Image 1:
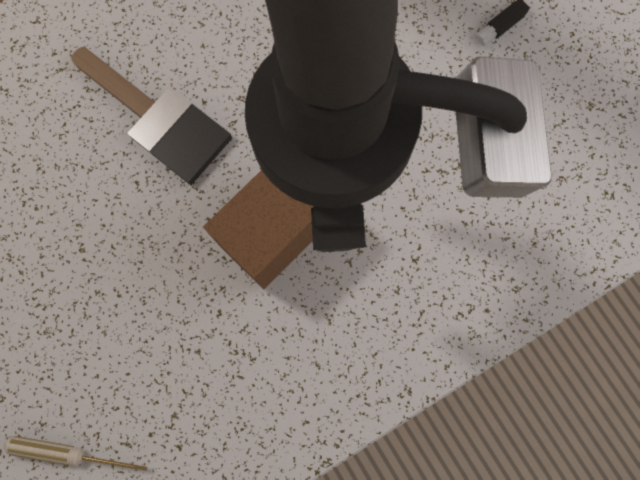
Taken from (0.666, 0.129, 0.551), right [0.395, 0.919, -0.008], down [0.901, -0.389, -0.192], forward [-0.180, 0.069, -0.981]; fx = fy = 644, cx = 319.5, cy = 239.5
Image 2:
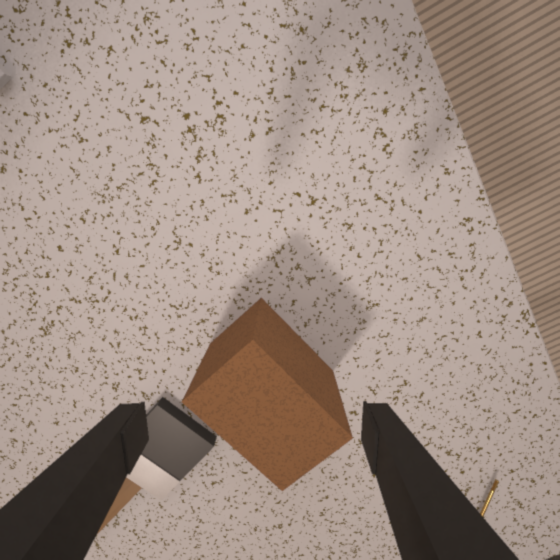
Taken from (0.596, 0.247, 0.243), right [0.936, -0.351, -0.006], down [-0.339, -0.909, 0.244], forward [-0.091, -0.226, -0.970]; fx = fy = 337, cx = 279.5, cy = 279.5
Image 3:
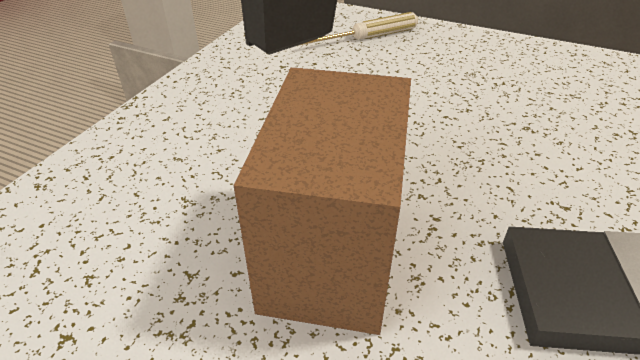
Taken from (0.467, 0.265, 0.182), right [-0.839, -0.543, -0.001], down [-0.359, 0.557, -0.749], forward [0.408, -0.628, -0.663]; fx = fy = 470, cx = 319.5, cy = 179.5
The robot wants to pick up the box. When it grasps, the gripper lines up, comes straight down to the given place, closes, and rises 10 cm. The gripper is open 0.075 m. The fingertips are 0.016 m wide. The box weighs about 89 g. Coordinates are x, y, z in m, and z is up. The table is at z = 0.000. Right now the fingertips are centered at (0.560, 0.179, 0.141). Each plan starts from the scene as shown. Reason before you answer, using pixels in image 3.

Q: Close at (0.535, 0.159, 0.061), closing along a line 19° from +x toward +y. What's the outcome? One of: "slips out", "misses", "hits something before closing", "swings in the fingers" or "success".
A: Open fingertips: (227, 182) and (423, 217)
Their height above the table: 0.061 m
Way in: clear.
The fingers overlap it by 0.016 m from their tips.
Width at the pads: 0.056 m
Once gripped, the pads press on it head-on.
Weight: about 89 g
Center of mass: (333, 195), 0.026 m horizontally from the middle of where it's gripped
The pads can hold that.
Answer: success

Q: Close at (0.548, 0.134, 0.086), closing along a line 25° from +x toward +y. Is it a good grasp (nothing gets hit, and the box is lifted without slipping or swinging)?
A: Open fingertips: (234, 96) and (430, 110)
Their height above the table: 0.086 m
Way in: clear.
Between the pads: nothing. They close 0.009 m short of it.
Answer: No

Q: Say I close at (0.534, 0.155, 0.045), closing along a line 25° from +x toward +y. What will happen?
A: Open fingertips: (238, 214) and (425, 232)
Their height above the table: 0.045 m
Way in: clear.
The fingers overlap it by 0.032 m from their tips.
Width at the pads: 0.055 m
Once gripped, the pads press on it head-on.
Weight: about 89 g
Center of mass: (333, 195), 0.023 m horizontally from the middle of where it's gripped
The pads can hold that.
Answer: It's held firmly, and lifts cleanly.

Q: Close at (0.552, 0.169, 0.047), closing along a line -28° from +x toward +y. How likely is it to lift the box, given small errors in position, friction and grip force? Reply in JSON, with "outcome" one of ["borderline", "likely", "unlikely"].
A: Open fingertips: (236, 171) and (317, 296)
Their height above the table: 0.047 m
Way in: clear.
The fingers overlap it by 0.030 m from their tips.
They meet a corner or a slope.
That's too steep for friction to hold.
Answer: {"outcome": "unlikely"}

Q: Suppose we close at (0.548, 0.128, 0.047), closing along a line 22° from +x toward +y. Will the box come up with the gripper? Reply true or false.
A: Open fingertips: (254, 162) and (421, 182)
Their height above the table: 0.047 m
Way in: clear.
The fingers overlap it by 0.030 m from their tips.
Width at the pads: 0.055 m
Once gripped, the pads press on it head-on.
Weight: about 89 g
Center of mass: (333, 195), 0.007 m horizontally from the middle of where it's gripped
The pads can hold that.
Answer: true

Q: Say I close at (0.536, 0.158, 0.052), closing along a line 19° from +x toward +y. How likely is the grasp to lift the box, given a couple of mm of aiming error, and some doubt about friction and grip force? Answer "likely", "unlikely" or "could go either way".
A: Open fingertips: (231, 199) and (419, 233)
Their height above the table: 0.052 m
Way in: clear.
The fingers overlap it by 0.025 m from their tips.
Width at the pads: 0.055 m
Once gripped, the pads press on it head-on.
Weight: about 89 g
Center of mass: (333, 195), 0.026 m horizontally from the middle of where it's gripped
The pads can hold that.
Answer: likely

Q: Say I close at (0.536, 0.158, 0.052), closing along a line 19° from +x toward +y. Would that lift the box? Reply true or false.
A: Open fingertips: (231, 199) and (419, 234)
Their height above the table: 0.052 m
Way in: clear.
The fingers overlap it by 0.025 m from their tips.
Width at the pads: 0.055 m
Once gripped, the pads press on it head-on.
Weight: about 89 g
Center of mass: (333, 195), 0.026 m horizontally from the middle of where it's gripped
The pads can hold that.
Answer: true
